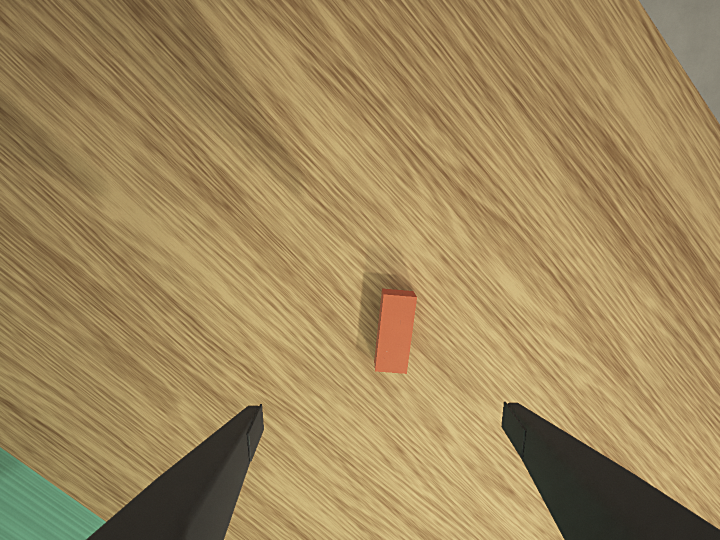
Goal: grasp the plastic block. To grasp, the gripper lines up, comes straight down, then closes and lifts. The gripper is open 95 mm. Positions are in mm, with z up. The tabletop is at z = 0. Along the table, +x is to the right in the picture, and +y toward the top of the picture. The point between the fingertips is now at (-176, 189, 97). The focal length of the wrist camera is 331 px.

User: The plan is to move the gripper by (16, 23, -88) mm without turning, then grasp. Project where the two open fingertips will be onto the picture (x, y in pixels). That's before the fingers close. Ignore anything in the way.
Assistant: (324, 294) and (472, 293)

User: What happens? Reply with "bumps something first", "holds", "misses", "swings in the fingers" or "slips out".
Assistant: holds

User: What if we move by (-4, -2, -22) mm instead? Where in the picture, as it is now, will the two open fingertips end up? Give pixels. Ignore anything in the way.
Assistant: (267, 389) and (472, 387)

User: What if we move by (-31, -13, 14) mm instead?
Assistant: (170, 473) and (431, 470)

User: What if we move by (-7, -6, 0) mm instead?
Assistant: (247, 430) and (484, 427)

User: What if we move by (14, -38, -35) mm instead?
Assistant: (312, 437) and (492, 435)

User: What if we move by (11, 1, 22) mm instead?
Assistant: (277, 458) and (562, 454)

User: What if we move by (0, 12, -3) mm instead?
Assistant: (263, 384) and (502, 382)

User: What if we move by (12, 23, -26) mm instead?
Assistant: (302, 335) and (509, 333)

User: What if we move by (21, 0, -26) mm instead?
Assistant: (322, 380) and (522, 378)
